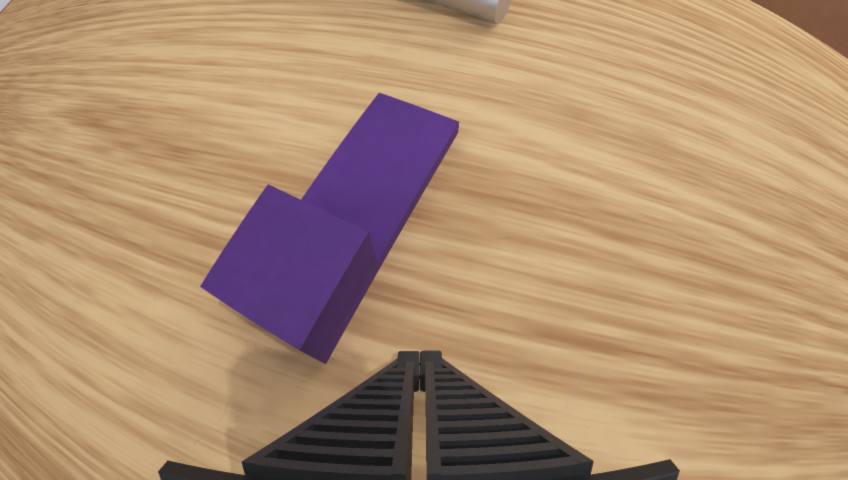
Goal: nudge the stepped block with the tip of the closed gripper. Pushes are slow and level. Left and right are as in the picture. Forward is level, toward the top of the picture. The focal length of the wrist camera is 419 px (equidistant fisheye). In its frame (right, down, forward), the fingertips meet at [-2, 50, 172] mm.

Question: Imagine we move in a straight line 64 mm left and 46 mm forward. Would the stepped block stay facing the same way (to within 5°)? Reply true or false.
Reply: false

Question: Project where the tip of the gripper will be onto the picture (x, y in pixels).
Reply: [284, 256]
